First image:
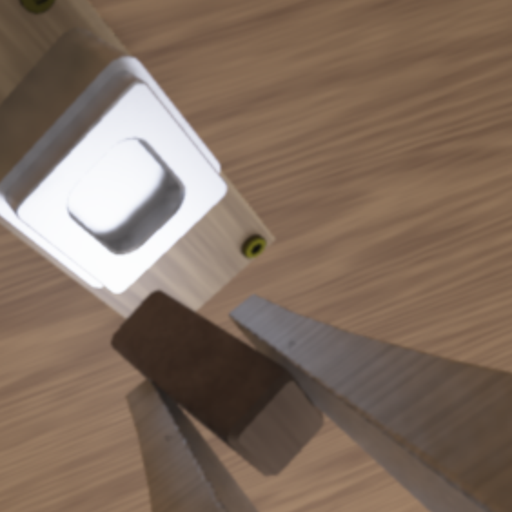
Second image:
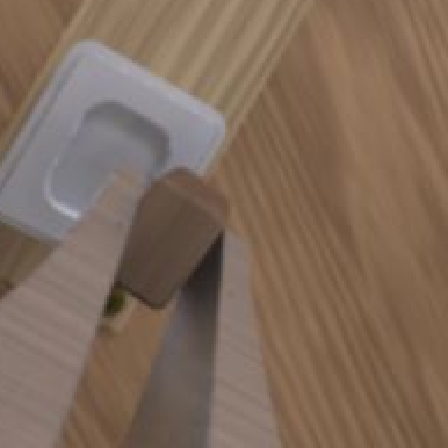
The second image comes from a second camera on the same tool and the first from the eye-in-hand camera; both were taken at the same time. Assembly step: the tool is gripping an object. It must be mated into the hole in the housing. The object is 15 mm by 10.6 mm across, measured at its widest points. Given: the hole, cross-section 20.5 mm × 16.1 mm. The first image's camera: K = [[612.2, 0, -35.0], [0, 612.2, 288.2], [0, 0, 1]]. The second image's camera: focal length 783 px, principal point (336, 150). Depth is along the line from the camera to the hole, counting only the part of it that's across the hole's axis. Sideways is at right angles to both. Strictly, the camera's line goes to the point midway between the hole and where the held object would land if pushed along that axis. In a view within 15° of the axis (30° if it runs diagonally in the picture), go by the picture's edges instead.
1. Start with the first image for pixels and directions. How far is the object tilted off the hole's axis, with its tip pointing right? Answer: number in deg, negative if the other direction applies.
-11
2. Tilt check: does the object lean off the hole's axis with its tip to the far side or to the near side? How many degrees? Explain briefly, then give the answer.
If it were straight, the object would be seen about 54° from end-on
It's seen about 52° from end-on
Its tail end leans 54 - 52 = 2° to the near side, so its tip points to the far side
Answer: Far side, 2°
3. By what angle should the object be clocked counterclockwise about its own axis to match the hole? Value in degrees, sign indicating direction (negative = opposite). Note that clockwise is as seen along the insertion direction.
5
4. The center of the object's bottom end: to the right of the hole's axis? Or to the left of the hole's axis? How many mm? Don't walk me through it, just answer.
Left, 11.6 mm
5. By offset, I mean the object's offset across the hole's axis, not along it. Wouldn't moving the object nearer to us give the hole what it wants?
Yes
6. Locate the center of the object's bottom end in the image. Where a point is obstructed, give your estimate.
(152, 335)
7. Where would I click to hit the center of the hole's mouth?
(128, 200)
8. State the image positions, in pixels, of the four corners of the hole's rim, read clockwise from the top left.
(132, 130), (191, 196), (124, 261), (59, 205)
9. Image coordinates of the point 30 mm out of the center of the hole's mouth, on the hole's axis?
(243, 307)
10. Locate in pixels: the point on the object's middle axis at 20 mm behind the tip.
(262, 415)
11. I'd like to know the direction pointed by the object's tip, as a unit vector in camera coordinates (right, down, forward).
[-0.42, -0.42, 0.80]
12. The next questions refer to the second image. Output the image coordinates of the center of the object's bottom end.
(179, 220)
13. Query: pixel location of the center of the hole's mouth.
(109, 166)
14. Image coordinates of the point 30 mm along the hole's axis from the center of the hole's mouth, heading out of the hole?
(109, 195)
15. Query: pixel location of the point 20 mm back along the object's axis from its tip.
(163, 241)
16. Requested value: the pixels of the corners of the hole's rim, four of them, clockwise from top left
(97, 94), (178, 139), (121, 236), (38, 195)
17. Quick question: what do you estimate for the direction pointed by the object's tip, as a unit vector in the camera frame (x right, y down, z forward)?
[-0.09, -0.04, 0.99]
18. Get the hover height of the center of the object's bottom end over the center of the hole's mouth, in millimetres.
23.3 mm
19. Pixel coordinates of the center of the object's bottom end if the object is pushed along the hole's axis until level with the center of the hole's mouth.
(168, 195)
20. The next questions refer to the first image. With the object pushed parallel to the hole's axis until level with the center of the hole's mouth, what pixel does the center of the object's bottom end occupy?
(80, 250)
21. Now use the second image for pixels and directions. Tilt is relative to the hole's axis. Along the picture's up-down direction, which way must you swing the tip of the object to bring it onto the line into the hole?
Upward
